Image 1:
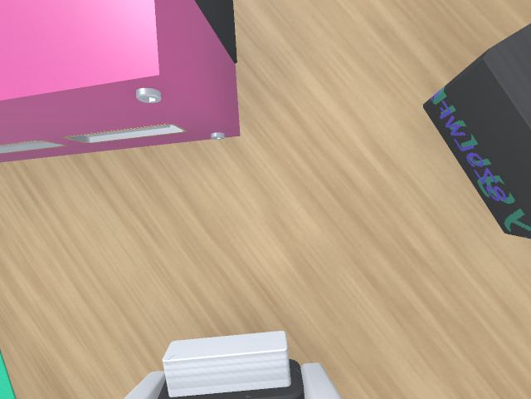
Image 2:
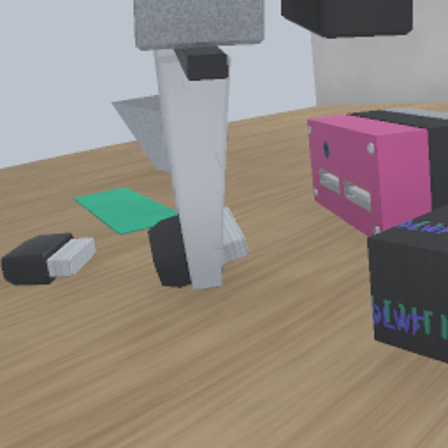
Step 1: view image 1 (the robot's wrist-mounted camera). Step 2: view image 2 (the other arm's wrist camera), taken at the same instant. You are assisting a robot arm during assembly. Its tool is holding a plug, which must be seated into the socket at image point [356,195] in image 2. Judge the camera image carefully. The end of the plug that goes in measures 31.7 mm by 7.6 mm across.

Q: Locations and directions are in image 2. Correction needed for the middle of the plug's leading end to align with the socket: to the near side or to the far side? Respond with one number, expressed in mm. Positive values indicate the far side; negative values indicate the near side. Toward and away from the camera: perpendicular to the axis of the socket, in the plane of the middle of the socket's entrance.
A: +24.3
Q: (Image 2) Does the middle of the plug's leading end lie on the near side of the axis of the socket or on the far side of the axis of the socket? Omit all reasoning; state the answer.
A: near side
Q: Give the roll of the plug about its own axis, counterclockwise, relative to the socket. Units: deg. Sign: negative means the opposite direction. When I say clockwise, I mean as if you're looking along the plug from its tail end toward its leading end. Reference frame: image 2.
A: -10
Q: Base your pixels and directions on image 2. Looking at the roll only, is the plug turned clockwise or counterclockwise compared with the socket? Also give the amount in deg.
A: 10° clockwise
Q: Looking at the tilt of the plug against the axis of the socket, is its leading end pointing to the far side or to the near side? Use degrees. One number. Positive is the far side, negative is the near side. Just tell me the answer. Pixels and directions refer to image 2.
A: -2
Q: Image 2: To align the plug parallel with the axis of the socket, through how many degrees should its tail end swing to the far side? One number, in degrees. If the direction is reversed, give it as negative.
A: -2
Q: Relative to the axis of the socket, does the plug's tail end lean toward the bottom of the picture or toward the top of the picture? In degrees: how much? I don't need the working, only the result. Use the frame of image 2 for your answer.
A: 10° down
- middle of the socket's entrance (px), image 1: (126, 134)
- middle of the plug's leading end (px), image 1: (226, 344)
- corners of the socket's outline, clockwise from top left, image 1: (64, 137), (171, 124), (186, 131), (87, 142)
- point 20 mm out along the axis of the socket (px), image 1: (131, 206)
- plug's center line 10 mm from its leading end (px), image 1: (230, 378)
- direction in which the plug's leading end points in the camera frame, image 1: [-0.10, -0.98, -0.17]
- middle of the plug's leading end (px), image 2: (238, 229)
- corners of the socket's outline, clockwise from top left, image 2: (344, 180), (369, 193), (370, 211), (345, 196)
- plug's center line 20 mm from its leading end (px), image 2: (188, 246)
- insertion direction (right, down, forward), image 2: [0.94, -0.13, 0.32]
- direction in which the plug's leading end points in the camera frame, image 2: [0.91, -0.30, 0.29]
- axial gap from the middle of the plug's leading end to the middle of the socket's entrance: 57.5 mm
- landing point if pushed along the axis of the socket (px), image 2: (378, 206)
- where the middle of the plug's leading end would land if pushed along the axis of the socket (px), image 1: (211, 123)
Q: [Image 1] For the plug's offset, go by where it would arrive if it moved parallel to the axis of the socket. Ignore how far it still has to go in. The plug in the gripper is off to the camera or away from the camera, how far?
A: To the camera, 12.4 mm.
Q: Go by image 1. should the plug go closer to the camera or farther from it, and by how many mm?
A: farther from the camera, 12.4 mm
